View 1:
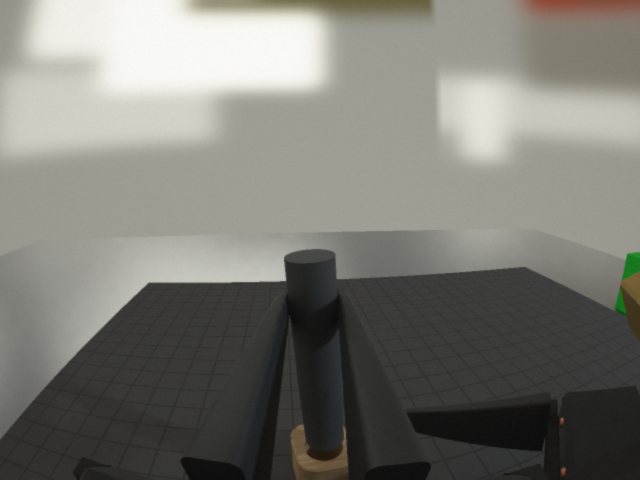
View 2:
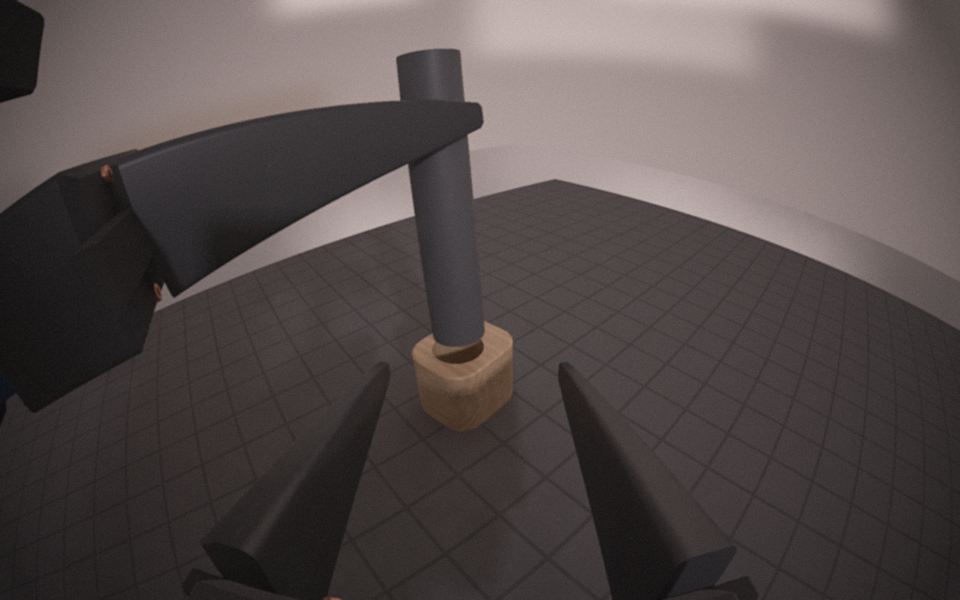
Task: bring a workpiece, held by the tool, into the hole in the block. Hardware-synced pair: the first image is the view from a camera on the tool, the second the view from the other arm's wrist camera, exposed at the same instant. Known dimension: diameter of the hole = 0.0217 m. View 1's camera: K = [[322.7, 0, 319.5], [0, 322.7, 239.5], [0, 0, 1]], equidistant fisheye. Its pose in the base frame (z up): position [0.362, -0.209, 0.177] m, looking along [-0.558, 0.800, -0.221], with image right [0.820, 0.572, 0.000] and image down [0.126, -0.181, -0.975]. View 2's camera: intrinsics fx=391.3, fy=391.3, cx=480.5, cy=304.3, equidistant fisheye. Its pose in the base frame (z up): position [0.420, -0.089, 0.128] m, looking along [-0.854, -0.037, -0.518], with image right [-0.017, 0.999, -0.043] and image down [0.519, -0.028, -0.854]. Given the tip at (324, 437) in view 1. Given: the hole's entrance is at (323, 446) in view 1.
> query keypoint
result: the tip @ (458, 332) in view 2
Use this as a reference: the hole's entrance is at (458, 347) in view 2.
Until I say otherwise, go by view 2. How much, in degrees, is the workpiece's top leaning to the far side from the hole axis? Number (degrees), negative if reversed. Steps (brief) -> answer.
If it were straight, the workpiece would be seen about 55° from end-on
It's seen about 58° from end-on
Its top leans 58 - 55 = 3° to the far side, so its tip points to the near side
Final answer: 3
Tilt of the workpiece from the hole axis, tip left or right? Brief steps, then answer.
Tip at (458, 332)
50 mm back along its center line: (444, 210)
If it were straight, that would be at (448, 212)
The difference has a component of 4.2 px left
At about 2.9 px/mm, that's 4.2 / 2.9 = 1.4 mm
Its top leans asin(1.4 / 50) = 2° that way, so its tip points right
Final answer: Right
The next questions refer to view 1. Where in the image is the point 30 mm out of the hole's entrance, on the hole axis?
(324, 410)
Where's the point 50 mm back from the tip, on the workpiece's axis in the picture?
(318, 366)
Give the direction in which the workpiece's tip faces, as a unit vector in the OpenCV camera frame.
[0.07, 0.97, 0.22]
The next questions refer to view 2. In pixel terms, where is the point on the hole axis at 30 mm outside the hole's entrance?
(452, 283)
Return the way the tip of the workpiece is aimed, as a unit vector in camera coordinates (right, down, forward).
[0.08, 0.88, 0.47]
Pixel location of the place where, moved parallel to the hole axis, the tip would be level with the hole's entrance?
(460, 347)
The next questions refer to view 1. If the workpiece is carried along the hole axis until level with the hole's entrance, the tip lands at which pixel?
(324, 445)
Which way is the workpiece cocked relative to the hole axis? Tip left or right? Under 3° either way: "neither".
Right
